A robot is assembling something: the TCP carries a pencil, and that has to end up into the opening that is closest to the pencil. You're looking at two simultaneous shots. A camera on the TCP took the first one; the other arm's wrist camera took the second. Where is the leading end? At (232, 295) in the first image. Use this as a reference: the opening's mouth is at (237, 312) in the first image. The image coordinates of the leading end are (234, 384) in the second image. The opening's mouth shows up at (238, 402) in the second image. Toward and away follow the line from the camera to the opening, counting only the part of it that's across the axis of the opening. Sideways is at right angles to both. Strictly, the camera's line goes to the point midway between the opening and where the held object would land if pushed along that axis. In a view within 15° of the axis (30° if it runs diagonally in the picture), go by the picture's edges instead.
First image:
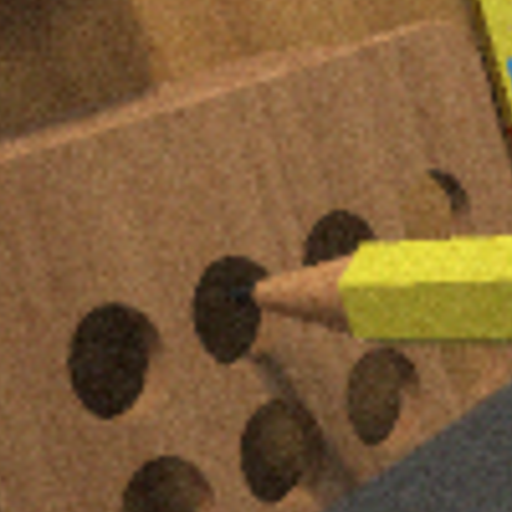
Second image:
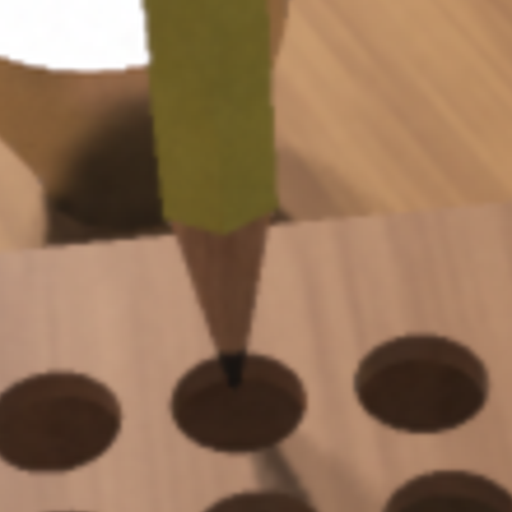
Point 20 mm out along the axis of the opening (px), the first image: (381, 320)
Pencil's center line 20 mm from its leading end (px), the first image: (373, 295)
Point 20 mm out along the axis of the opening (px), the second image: (225, 221)
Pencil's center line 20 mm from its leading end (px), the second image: (219, 198)
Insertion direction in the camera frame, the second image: [0.02, 0.59, 0.81]
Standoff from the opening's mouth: 0.2 mm
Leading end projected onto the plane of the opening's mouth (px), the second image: (234, 386)
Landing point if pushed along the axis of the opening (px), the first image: (231, 295)
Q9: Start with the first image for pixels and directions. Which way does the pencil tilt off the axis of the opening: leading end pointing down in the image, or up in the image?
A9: Down
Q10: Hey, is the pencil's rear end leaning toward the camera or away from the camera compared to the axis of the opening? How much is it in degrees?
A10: 0.8° toward
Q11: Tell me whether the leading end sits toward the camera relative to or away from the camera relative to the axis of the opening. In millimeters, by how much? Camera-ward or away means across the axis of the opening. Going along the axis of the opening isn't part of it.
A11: 0.8 mm toward
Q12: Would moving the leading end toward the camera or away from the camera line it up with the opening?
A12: Away
